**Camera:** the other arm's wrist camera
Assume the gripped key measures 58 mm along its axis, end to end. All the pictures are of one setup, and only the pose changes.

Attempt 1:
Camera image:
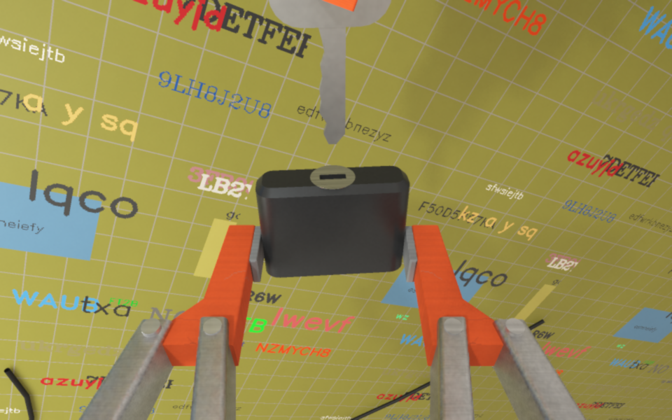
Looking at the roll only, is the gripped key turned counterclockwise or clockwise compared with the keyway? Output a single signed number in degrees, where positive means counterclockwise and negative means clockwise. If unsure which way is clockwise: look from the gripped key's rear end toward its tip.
0.0
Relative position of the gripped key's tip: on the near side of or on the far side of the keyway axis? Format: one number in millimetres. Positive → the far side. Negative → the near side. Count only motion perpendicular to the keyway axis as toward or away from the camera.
0.0
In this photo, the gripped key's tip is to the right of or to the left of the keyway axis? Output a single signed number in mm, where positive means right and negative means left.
0.0
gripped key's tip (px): [332, 142]

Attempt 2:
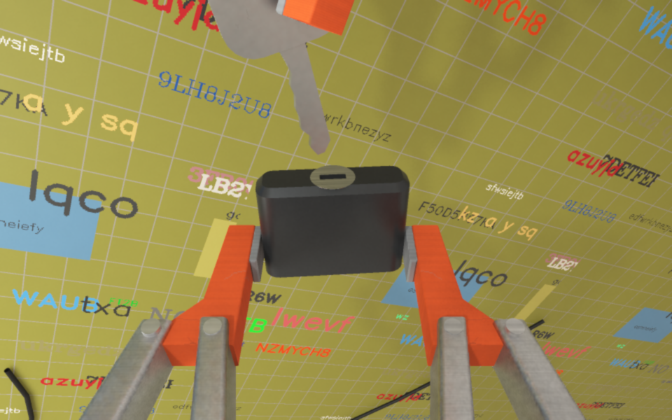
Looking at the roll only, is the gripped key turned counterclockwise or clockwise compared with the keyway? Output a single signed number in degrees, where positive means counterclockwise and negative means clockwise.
15.7
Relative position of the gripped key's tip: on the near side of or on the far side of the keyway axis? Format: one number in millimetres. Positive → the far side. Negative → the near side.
-0.4
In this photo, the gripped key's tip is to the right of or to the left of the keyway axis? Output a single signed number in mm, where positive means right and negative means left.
-3.3
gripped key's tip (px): [320, 151]

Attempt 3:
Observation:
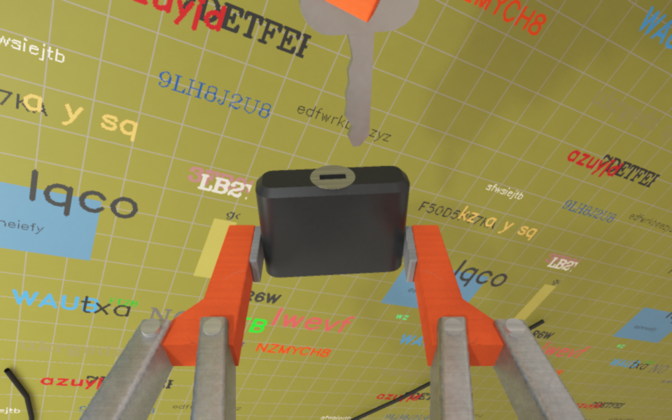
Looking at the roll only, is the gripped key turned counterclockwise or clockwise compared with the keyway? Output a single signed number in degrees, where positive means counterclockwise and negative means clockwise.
10.0
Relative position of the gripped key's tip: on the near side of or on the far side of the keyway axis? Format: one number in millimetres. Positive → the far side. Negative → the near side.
1.5
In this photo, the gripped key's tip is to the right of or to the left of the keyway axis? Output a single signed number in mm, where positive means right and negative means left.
6.4
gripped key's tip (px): [355, 144]

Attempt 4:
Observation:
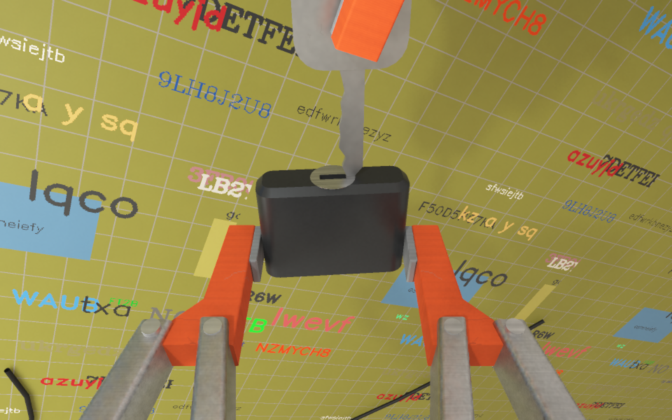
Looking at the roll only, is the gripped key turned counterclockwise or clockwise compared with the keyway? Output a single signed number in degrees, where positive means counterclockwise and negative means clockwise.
-0.3
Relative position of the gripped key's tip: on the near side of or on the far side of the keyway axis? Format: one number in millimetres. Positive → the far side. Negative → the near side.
0.8
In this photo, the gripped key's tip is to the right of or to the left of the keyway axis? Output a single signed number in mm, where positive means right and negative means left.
5.0
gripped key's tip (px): [350, 174]

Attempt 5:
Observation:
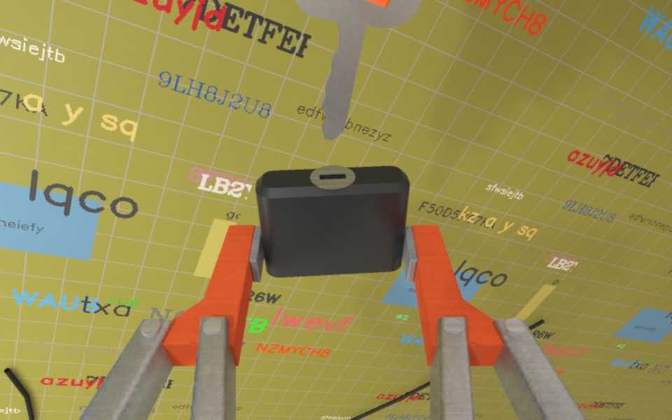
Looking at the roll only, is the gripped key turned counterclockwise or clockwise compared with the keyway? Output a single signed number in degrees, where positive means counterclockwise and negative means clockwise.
0.0
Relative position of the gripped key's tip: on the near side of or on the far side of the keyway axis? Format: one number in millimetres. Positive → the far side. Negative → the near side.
-3.6
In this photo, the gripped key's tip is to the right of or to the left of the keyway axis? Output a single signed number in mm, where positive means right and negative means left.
-0.9
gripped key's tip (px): [328, 138]

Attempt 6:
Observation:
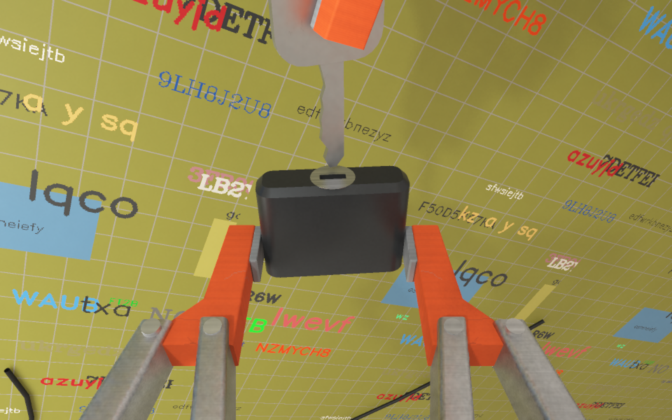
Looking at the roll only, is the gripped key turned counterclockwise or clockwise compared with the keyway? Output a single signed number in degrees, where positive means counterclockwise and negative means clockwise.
17.0
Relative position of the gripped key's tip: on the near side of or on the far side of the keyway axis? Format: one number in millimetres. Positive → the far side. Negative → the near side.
3.8
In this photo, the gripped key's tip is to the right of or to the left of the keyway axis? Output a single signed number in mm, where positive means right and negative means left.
-0.2
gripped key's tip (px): [331, 165]

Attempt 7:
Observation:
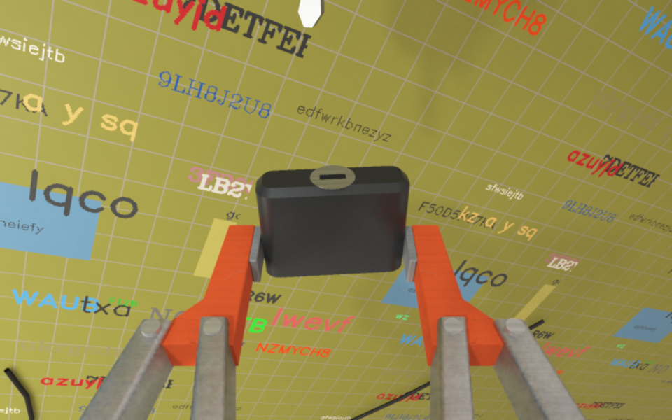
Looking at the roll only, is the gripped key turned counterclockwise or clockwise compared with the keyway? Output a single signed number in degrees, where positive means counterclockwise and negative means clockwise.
-29.7
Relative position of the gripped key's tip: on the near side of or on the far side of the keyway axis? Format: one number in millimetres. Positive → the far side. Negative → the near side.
-0.2
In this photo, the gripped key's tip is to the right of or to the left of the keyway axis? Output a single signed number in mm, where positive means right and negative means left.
-4.8
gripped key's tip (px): [310, 26]

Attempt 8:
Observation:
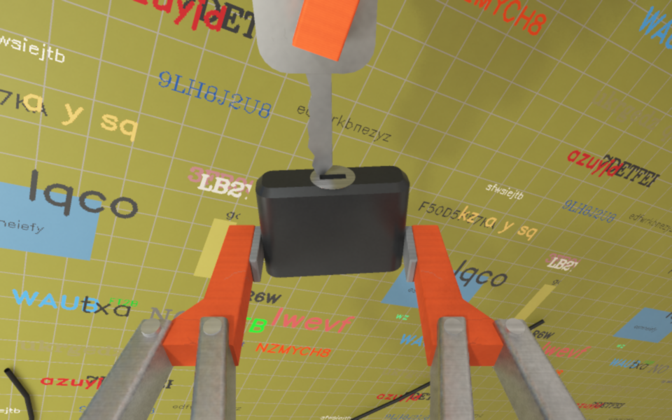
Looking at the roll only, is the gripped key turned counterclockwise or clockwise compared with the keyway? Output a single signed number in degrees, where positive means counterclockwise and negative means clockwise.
-5.0
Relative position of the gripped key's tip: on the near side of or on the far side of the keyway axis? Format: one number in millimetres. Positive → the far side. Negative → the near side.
2.1
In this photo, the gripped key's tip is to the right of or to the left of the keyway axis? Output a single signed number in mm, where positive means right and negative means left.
-3.4
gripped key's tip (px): [320, 172]
